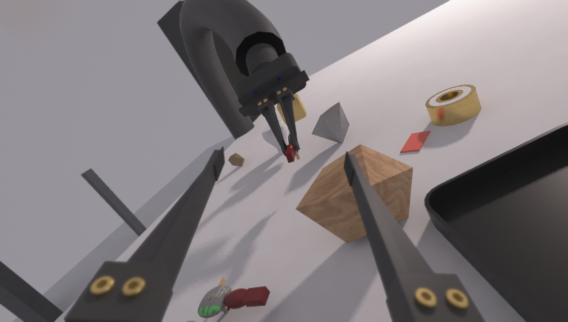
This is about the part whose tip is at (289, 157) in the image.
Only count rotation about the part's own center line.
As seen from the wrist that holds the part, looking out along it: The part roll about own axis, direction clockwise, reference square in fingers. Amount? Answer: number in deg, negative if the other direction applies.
-11
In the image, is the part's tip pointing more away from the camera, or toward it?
Toward
